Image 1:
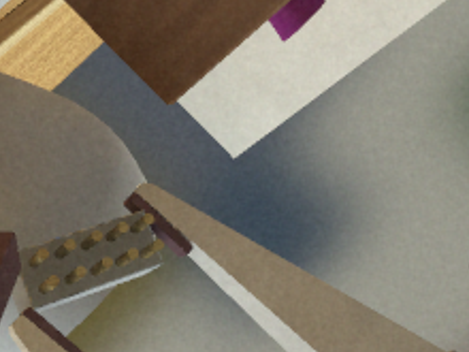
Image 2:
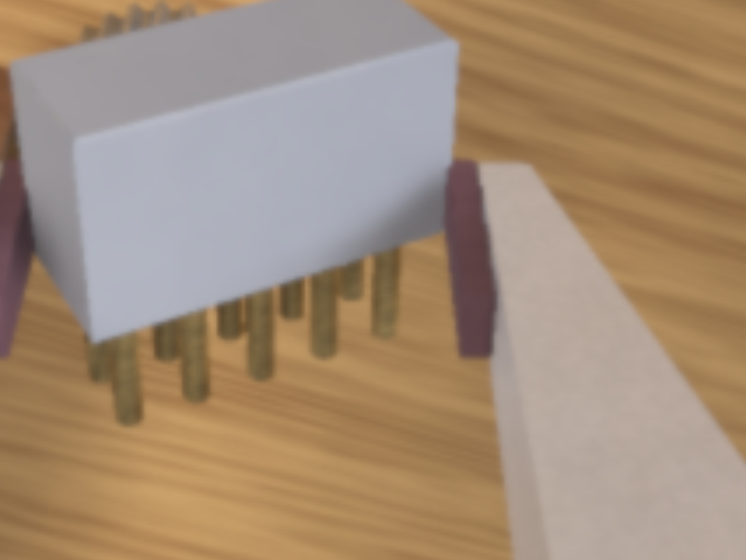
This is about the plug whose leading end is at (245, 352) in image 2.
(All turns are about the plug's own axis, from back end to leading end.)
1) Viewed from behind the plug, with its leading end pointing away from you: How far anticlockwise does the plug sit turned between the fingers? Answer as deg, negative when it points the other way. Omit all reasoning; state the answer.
28
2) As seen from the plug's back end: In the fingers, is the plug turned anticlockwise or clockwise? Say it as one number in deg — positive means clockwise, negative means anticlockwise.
-28
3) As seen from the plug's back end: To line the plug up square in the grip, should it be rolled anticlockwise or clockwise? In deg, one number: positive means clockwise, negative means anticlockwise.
28
